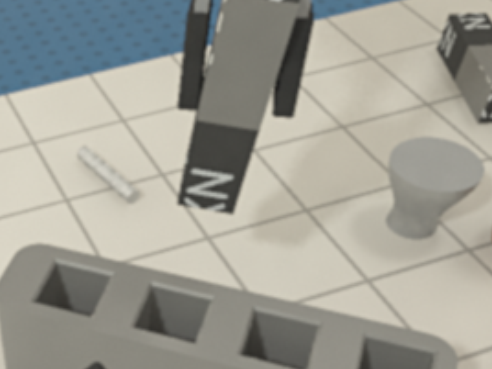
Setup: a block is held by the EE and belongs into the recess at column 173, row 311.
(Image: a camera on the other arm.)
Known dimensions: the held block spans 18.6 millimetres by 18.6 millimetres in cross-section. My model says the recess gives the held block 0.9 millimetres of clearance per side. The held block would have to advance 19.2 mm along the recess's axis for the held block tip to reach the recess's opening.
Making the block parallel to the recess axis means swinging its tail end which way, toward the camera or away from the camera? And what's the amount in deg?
Away, 2 degrees
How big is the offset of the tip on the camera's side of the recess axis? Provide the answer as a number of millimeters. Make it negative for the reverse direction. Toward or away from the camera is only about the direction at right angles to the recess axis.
-37.3
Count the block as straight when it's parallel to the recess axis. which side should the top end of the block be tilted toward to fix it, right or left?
left
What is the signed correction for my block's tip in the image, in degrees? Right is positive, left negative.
6°
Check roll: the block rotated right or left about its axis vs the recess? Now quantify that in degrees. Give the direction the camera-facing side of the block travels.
Right, 10 degrees
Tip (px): [207, 192]
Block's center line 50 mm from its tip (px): [245, 50]
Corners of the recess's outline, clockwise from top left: [152, 283], [212, 297], [195, 341], [133, 325]
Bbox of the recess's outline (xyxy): [133, 283, 212, 341]
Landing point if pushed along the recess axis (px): [200, 237]
